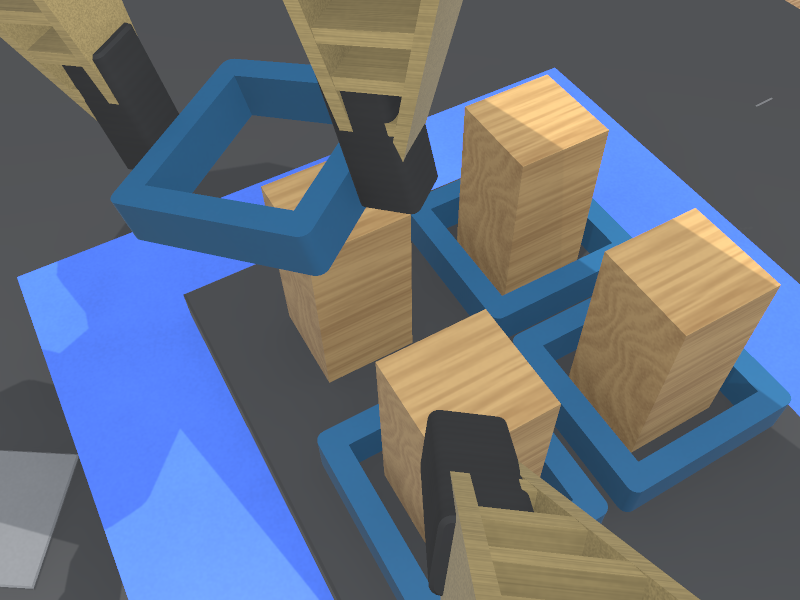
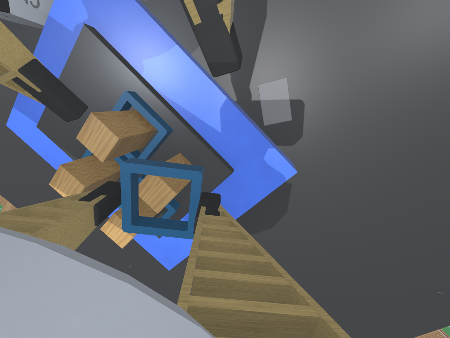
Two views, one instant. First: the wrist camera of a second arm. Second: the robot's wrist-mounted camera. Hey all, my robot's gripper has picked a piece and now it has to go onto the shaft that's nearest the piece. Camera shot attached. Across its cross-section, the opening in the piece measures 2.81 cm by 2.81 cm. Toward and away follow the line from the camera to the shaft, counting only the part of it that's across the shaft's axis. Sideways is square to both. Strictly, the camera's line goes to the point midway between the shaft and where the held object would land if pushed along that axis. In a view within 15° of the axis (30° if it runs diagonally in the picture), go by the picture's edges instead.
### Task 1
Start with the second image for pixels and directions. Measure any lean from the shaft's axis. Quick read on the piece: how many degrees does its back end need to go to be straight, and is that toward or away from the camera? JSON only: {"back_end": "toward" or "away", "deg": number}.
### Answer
{"back_end": "away", "deg": 9}
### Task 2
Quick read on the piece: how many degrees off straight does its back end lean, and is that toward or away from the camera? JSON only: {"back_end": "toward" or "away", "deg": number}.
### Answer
{"back_end": "toward", "deg": 9}
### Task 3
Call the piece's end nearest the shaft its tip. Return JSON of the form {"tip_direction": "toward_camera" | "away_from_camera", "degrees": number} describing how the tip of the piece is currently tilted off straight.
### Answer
{"tip_direction": "away_from_camera", "degrees": 9}
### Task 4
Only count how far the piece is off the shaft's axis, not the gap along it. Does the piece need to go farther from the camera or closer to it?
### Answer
Farther from the camera, by 8 mm.
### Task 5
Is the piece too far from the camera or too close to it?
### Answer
Too close to the camera, by 8 mm.
